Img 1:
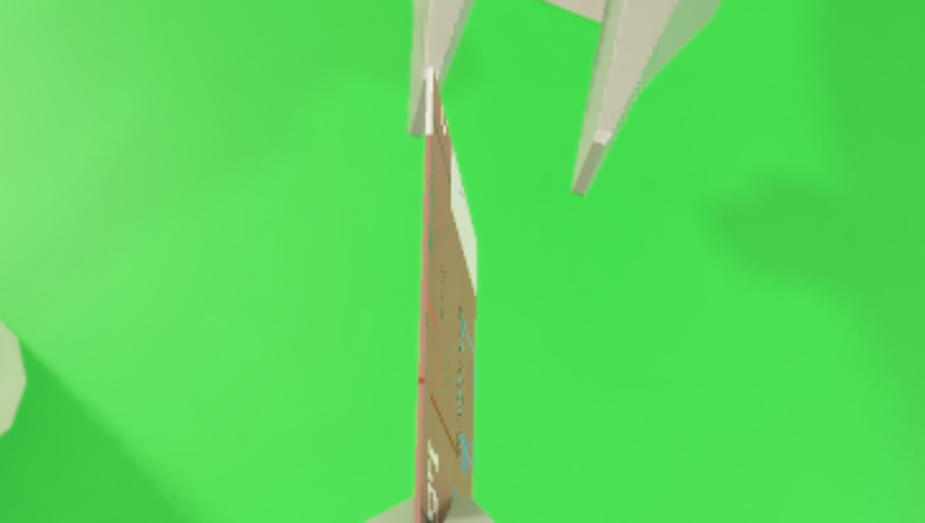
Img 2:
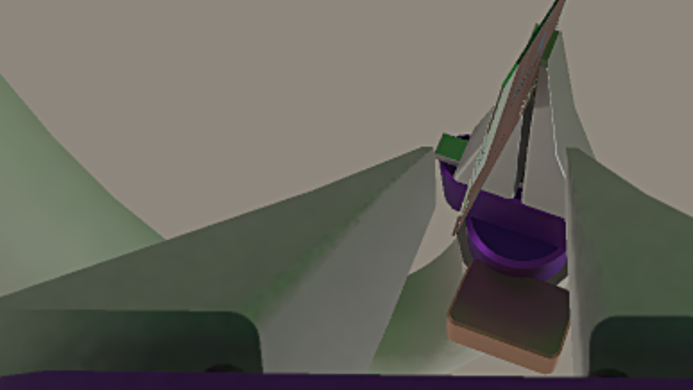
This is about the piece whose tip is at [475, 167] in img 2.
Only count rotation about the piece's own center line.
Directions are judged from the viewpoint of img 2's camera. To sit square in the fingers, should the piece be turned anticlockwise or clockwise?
anticlockwise
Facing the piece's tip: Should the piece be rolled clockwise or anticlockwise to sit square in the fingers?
anticlockwise
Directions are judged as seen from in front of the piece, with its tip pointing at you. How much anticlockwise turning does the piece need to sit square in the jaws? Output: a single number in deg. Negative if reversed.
5
